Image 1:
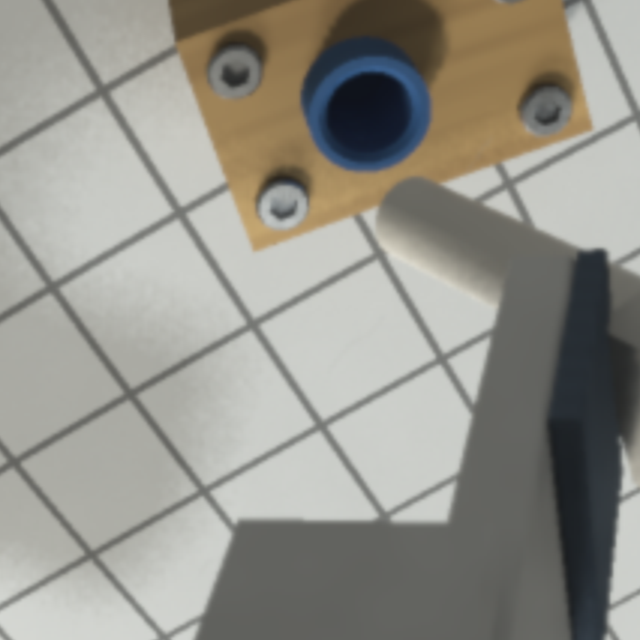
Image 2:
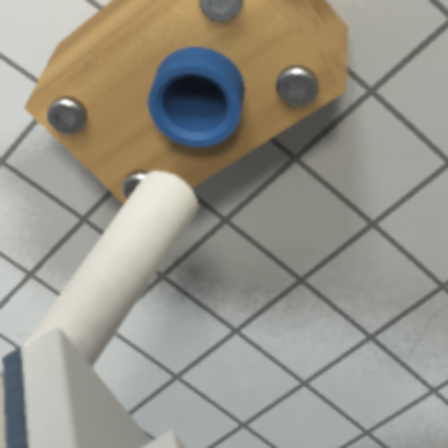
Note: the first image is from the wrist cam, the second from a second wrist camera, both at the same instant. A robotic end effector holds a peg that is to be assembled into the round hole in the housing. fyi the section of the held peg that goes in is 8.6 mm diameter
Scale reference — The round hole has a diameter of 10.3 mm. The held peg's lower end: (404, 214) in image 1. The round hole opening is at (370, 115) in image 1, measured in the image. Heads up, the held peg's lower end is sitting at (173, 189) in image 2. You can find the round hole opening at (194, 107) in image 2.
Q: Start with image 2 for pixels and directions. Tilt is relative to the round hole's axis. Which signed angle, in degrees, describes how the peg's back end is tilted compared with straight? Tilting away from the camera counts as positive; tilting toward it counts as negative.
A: +19°
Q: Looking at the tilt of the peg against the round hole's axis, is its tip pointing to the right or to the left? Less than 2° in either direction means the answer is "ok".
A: right
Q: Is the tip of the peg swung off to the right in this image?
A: Yes.
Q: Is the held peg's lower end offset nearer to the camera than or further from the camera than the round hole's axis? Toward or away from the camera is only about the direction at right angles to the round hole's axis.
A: nearer
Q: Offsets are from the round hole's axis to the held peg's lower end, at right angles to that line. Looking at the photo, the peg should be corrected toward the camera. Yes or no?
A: No
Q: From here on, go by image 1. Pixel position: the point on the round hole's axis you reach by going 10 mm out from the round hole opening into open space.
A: (386, 149)
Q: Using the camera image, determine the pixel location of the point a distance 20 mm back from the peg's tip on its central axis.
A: (528, 275)
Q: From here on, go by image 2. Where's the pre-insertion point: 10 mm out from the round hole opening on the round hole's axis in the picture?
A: (185, 140)
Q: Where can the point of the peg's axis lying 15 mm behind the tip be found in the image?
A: (119, 268)
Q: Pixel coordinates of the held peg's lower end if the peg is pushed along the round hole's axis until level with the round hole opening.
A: (197, 102)
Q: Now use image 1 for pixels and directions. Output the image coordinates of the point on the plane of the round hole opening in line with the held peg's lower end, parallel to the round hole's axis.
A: (363, 121)
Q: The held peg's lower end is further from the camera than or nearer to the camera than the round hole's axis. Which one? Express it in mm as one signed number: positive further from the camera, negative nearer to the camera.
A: 0
